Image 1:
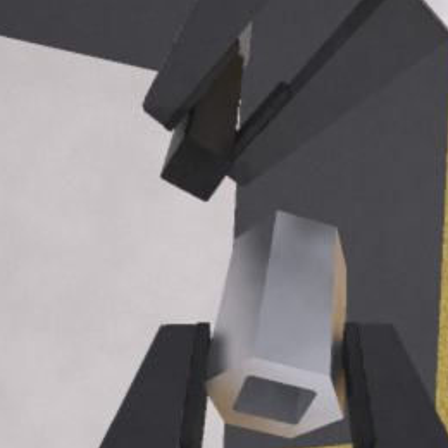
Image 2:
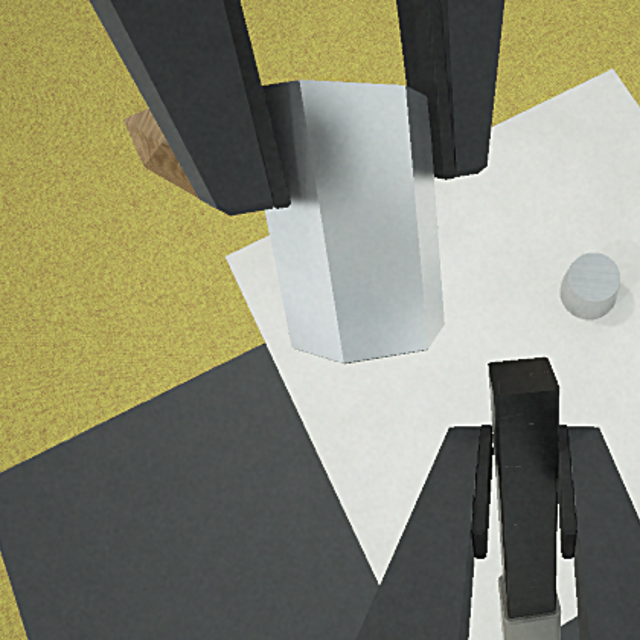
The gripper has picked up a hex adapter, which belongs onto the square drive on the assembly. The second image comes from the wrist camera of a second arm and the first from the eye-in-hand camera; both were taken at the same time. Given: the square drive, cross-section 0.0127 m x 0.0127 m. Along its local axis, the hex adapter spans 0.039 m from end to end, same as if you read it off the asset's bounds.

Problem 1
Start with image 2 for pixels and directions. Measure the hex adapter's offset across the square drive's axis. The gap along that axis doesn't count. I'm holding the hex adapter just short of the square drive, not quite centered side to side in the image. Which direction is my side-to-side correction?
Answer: Rightward.
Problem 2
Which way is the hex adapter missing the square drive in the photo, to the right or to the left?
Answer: It's missing it to the left.
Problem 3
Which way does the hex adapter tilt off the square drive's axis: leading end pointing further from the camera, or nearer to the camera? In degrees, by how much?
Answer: 8° nearer
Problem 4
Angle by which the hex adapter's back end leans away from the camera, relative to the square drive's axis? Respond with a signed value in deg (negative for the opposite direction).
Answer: +8
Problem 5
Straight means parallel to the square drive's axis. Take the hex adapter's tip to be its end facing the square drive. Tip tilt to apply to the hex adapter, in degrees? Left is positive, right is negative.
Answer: -2°
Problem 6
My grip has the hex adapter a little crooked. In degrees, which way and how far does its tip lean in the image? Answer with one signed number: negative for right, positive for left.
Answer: 2°
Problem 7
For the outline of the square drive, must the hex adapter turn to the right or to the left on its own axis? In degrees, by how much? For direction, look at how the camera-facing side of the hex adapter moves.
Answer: 18° left
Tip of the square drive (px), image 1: [196, 170]
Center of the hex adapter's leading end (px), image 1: [291, 254]
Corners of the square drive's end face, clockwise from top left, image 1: [184, 135], [234, 164], [206, 203], [158, 177]
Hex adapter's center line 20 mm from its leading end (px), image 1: [283, 320]
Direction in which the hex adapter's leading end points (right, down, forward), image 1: [0.10, -0.70, 0.71]
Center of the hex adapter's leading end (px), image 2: [373, 336]
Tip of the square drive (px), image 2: [522, 375]
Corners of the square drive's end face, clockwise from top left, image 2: [487, 362], [547, 356], [560, 389], [493, 396]
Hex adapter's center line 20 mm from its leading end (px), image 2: [358, 223]
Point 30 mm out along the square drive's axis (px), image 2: [518, 222]
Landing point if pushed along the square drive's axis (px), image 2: [382, 386]
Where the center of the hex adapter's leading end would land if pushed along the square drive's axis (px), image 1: [290, 227]
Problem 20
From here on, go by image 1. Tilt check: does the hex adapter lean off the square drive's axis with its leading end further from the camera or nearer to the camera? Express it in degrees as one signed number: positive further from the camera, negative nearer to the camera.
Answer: -6
